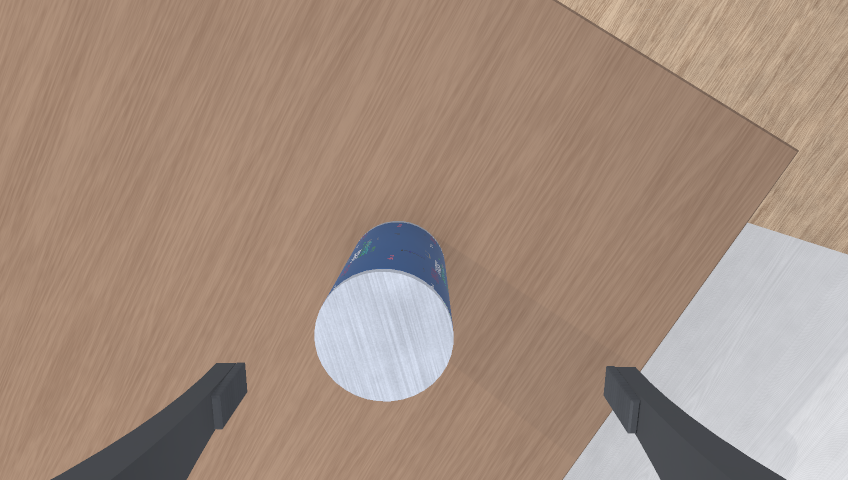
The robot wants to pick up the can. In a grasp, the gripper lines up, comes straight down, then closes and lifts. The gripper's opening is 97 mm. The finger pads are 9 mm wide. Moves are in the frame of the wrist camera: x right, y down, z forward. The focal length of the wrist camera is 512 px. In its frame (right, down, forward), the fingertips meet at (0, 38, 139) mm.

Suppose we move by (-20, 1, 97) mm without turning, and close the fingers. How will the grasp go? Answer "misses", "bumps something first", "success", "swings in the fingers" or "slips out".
misses

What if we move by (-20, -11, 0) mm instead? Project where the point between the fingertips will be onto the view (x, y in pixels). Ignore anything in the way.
(350, 339)

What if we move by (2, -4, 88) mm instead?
(429, 315)

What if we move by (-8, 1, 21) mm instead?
(400, 364)

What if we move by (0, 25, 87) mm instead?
(424, 381)

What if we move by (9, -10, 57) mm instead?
(449, 311)

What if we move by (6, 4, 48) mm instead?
(442, 355)

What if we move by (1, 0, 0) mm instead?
(429, 378)
